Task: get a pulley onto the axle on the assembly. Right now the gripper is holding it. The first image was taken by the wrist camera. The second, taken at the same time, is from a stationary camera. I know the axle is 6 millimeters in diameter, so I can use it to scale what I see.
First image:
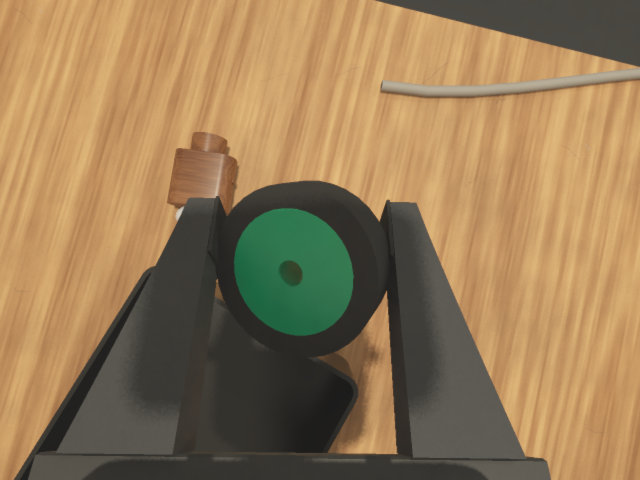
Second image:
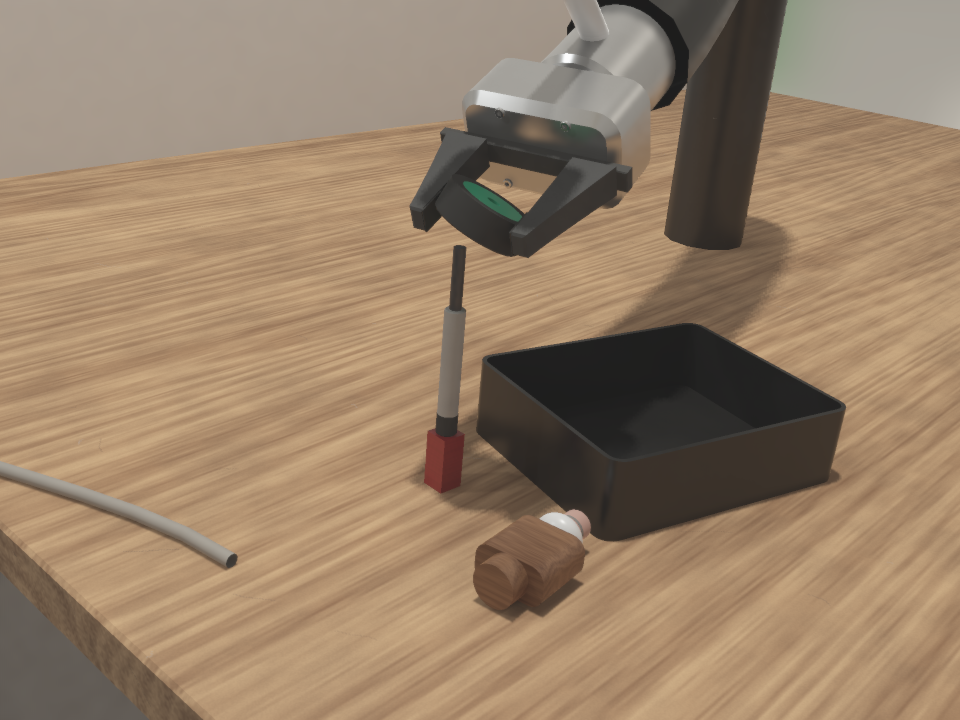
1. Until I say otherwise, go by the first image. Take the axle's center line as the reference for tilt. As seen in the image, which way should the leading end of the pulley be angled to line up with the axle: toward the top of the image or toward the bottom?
bottom

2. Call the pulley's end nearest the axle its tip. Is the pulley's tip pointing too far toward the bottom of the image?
No

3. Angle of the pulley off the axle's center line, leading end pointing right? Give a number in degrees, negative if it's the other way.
+22.6

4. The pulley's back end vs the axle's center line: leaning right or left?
Left

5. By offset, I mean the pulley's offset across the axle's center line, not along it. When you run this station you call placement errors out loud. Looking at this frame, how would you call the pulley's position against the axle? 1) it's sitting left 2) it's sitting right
1

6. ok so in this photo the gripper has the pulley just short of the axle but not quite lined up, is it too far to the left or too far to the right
too far to the left

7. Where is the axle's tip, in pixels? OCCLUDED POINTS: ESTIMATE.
[337, 258]

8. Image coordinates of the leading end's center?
[313, 259]

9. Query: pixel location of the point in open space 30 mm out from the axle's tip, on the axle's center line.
[346, 255]

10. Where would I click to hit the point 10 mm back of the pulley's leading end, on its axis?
[298, 268]

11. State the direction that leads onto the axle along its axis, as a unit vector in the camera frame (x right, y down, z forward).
[-0.02, 0.07, 1.00]

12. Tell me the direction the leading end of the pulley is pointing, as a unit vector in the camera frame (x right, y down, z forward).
[0.36, -0.19, 0.91]

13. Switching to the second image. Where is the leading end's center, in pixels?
[475, 229]

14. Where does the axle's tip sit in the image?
[460, 247]

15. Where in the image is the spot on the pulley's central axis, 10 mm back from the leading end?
[487, 211]

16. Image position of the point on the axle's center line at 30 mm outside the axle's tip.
[464, 182]

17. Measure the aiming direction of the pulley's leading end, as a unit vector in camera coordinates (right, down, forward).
[-0.53, 0.79, 0.32]

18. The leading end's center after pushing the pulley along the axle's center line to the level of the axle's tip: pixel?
[474, 250]

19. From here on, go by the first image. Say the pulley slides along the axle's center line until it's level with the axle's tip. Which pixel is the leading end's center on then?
[313, 259]
